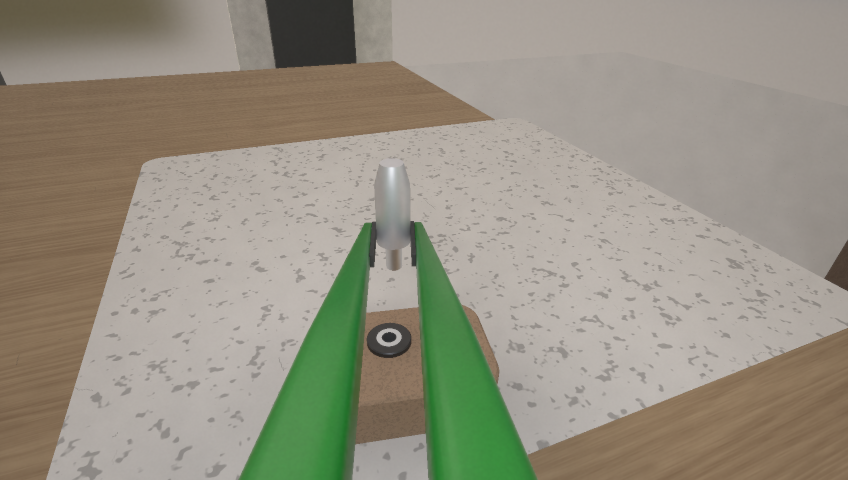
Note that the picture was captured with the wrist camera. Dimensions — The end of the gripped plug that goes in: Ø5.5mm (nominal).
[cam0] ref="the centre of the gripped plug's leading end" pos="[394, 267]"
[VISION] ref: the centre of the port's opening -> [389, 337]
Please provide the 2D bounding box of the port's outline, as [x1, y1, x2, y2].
[381, 332, 396, 342]

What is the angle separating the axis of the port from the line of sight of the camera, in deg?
46.0°

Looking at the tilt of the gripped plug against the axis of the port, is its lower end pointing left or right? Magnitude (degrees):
0.0°

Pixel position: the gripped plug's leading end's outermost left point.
[388, 267]

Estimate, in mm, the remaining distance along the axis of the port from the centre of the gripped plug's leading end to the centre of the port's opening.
34.0 mm

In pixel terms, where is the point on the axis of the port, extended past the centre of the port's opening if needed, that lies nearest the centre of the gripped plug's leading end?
[386, 265]

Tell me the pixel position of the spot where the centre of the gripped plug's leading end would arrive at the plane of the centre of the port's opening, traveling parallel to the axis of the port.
[396, 339]

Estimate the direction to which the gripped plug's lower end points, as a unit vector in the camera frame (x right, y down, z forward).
[-0.02, 0.84, 0.54]

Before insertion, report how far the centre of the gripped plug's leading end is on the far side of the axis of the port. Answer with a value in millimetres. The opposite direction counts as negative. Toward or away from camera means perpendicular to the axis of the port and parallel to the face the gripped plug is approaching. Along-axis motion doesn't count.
-1.5

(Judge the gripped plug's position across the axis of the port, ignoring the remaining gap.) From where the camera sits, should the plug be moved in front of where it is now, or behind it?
behind

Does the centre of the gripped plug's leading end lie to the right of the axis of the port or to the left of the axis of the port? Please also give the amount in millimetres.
right, 2.7 mm

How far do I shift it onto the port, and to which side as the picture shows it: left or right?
2.7 mm to the left
